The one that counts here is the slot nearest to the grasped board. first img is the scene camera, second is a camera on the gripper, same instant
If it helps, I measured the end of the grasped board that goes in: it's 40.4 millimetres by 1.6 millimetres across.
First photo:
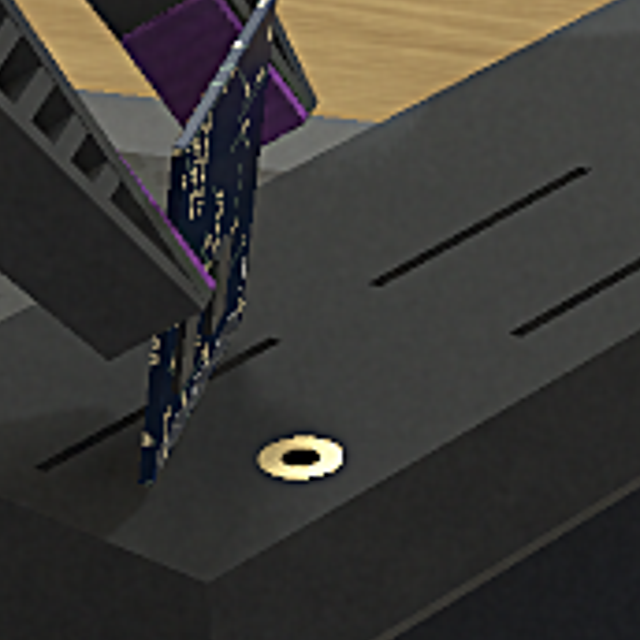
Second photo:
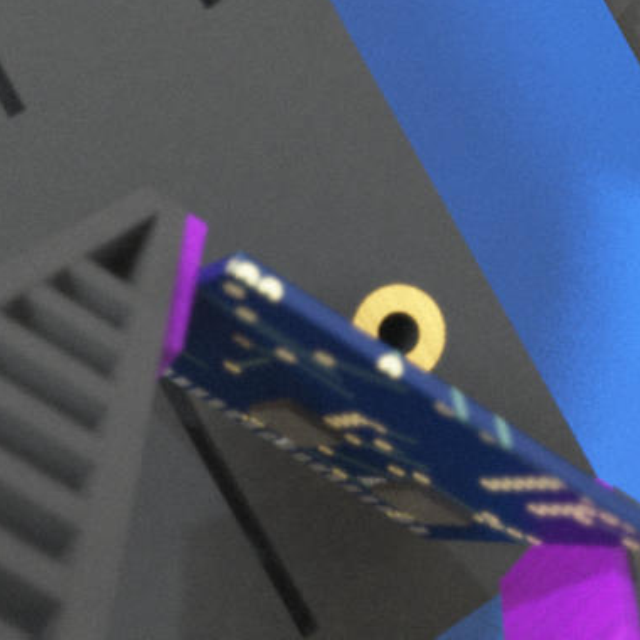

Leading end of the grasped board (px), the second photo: (262, 427)
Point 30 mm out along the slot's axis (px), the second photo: (283, 494)

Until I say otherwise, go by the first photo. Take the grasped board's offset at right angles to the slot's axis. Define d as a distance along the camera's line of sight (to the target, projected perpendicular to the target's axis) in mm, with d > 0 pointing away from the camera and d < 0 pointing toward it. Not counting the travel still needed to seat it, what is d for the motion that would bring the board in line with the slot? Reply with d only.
4.0

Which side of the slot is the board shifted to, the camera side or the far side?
The camera side, 4.0 mm.
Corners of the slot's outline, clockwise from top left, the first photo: (33, 467), (269, 337), (281, 341), (45, 472)

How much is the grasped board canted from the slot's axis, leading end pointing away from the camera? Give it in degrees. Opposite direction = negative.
4

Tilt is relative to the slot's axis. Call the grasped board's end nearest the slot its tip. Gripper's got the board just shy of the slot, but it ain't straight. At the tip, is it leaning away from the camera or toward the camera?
Away

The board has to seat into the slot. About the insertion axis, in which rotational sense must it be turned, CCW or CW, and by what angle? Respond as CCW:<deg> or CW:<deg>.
CW:28

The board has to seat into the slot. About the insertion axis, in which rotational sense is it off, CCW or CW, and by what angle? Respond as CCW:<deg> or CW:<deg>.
CCW:28

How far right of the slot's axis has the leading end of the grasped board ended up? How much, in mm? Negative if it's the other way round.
3.7

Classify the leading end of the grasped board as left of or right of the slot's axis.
Right
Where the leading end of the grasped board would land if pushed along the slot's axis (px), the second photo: (257, 425)
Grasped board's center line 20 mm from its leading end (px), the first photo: (206, 253)
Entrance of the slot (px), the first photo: (159, 403)
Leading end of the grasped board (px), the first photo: (190, 400)
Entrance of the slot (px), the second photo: (210, 453)
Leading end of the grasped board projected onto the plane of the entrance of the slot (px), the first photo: (192, 416)

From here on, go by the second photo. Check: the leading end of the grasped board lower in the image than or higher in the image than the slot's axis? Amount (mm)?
2.6 mm higher
